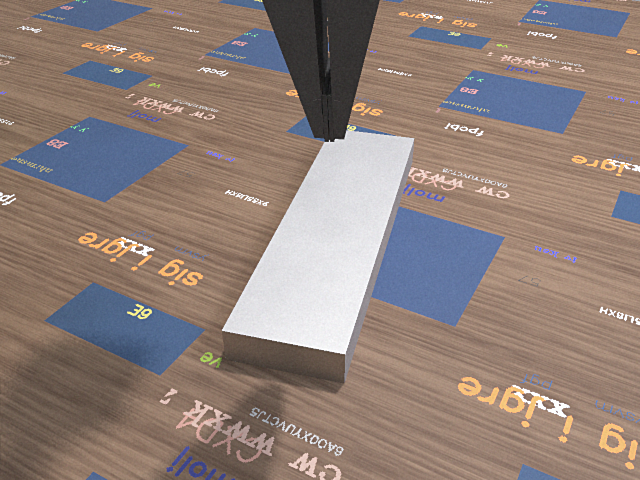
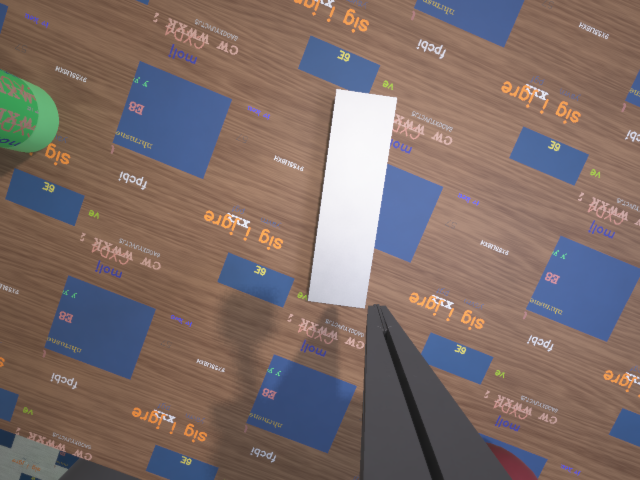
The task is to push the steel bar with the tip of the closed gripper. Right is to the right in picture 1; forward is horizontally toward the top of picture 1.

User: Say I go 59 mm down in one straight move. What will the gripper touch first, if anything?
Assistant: Nothing
